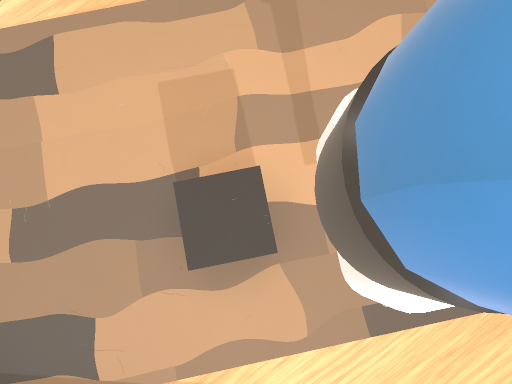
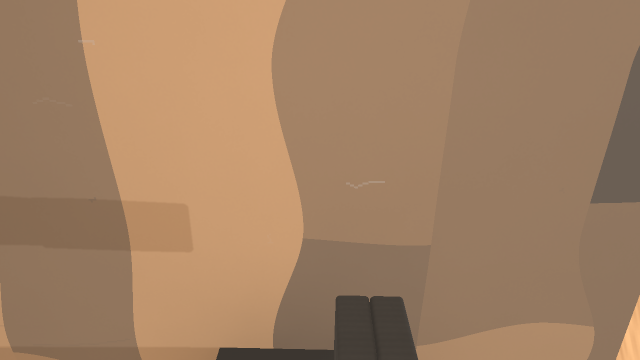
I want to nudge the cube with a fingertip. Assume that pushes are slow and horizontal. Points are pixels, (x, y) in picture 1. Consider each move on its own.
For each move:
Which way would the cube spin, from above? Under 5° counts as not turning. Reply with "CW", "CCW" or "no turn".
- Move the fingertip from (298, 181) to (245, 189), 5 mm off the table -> CCW
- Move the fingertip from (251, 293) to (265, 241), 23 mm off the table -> CCW
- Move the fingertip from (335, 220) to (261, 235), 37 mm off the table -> CW
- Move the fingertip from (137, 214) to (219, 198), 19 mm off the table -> CW
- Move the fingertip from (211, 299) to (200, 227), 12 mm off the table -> CW
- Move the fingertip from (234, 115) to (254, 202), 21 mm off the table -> CW
